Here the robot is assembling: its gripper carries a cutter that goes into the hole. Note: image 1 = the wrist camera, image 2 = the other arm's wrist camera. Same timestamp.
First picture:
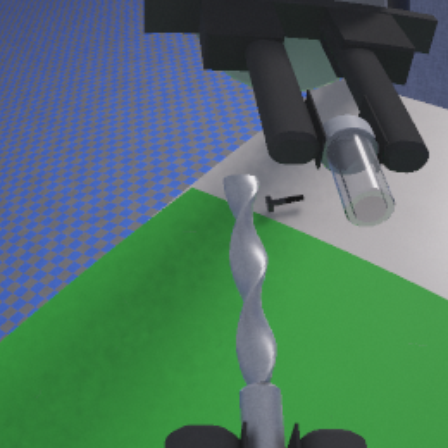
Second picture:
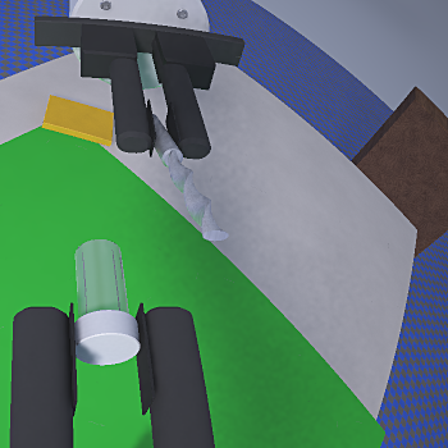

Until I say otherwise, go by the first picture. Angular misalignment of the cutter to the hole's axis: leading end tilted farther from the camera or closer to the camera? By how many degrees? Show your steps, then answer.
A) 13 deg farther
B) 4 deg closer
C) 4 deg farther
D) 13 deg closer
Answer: If it were straight, the cutter would be seen about 39° from end-on
It's seen about 52° from end-on
Its rear end leans 52 - 39 = 13° farther from the camera, so its leading end points closer to the camera
Answer: D

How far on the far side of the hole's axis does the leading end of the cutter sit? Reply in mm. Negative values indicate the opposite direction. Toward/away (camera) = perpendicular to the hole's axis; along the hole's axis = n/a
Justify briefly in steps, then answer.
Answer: The first picture: leading end at (240, 179), hole at (370, 209)
The second picture: leading end at (215, 235), hole at (97, 253)
Let g be the gap along the axis, d the offset away from the first picture's camera, and s the offset to the right in the first picture
s ≈ -23.3 mm
In the first picture it looks -13.5 mm out along the axis: 0.69 g + 0.71 d + 0.09 s = -13.5
In the second picture it looks 1.7 mm out along the axis: 0.77 g - 0.55 d + 0.33 s = 1.7
Solving: g = 0.4 mm, d = -16.5 mm
Answer: -16.5

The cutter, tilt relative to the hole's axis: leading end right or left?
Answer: Right
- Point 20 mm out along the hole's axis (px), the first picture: (394, 280)
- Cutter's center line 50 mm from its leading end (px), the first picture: (263, 436)
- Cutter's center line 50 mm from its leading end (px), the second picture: (166, 149)
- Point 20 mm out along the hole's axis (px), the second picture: (91, 195)
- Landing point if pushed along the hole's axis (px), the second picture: (216, 237)
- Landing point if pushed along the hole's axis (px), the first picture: (240, 177)
